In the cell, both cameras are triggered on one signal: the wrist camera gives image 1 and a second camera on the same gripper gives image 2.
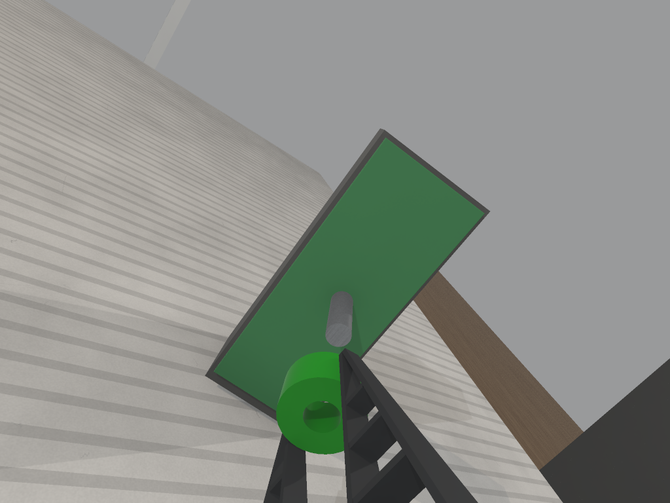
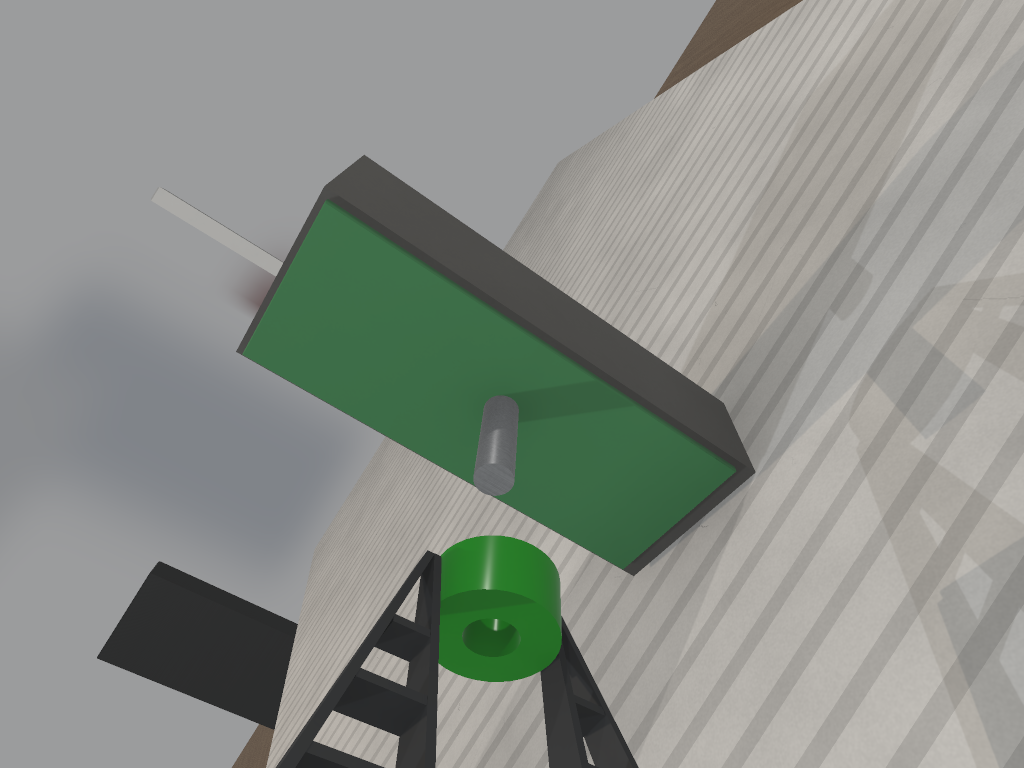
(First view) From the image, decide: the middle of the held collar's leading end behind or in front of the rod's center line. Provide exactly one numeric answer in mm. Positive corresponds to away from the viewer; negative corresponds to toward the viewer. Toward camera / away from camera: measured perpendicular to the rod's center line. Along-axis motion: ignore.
3
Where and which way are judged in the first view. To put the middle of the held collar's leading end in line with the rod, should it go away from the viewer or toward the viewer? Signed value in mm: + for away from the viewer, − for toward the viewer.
-3
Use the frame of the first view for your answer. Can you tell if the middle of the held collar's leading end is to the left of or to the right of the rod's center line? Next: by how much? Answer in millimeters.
2 mm left
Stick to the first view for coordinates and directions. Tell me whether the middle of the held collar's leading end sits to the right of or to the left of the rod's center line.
left
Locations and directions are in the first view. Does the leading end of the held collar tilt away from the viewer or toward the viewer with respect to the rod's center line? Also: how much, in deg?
0°
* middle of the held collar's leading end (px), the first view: [325, 387]
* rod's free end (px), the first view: [338, 335]
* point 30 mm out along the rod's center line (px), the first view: [333, 383]
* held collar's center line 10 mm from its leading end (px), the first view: [322, 409]
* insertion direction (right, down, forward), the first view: [0.06, -0.30, 0.95]
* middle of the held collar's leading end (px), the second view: [496, 581]
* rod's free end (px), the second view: [493, 479]
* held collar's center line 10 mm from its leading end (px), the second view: [492, 622]
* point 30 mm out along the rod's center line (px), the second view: [483, 576]
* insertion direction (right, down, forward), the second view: [0.04, -0.51, 0.86]
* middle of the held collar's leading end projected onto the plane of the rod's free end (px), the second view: [503, 488]
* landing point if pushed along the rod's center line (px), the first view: [331, 340]
